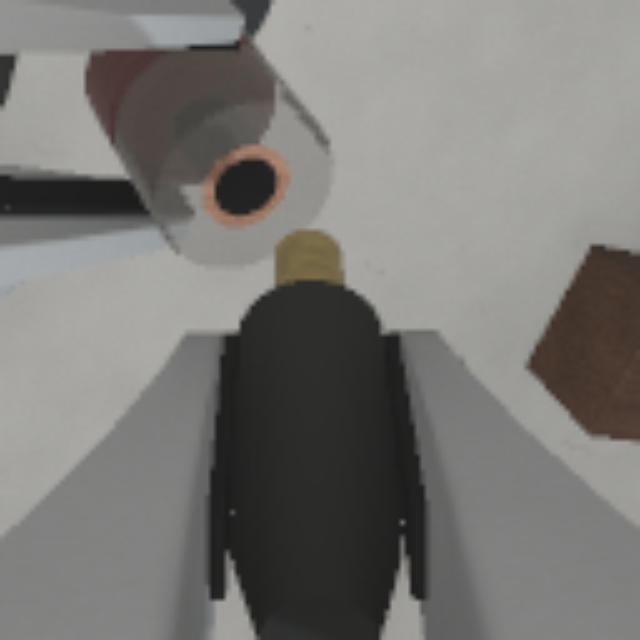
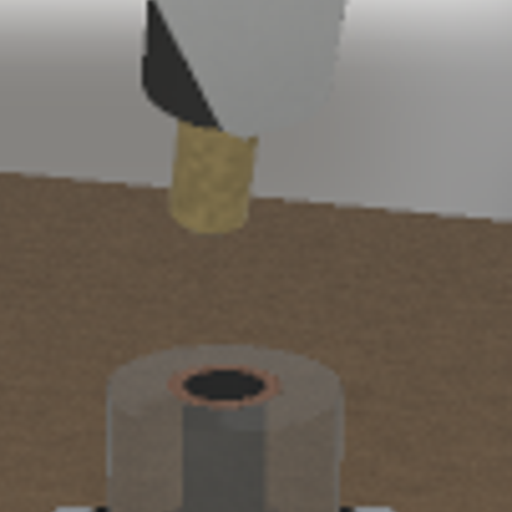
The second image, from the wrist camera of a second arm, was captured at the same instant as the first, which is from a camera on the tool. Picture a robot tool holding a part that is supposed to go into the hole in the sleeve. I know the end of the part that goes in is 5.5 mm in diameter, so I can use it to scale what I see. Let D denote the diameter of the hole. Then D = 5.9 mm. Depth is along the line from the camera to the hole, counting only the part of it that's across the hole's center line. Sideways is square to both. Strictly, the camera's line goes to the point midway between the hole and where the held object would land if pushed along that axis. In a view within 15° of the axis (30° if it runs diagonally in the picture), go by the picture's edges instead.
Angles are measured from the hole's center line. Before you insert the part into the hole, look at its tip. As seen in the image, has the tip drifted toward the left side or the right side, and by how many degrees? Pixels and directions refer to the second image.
The left side, 6 degrees

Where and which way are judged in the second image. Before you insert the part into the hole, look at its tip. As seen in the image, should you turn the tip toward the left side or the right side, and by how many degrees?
The right side, 6 degrees

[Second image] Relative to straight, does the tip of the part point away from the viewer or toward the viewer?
away

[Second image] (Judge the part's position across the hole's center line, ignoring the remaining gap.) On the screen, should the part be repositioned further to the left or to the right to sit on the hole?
It should be repositioned further to the right.

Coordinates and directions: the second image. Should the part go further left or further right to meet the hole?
right
